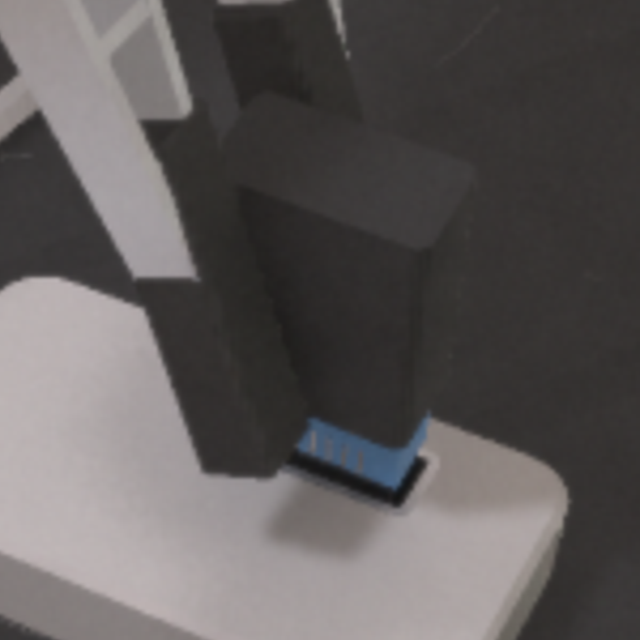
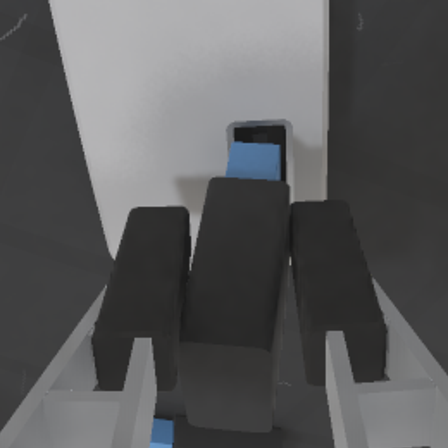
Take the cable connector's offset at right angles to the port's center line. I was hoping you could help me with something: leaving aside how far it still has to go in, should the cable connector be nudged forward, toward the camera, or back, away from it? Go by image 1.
back
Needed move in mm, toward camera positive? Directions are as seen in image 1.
-0.7 mm
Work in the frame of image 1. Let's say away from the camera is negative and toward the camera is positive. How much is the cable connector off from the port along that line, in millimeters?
+0.7 mm
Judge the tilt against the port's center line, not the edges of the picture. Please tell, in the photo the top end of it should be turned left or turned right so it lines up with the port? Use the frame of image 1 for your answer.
right
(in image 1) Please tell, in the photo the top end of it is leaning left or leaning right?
left
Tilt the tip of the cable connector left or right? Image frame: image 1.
Left
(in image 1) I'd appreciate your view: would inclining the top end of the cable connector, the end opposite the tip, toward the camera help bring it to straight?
No
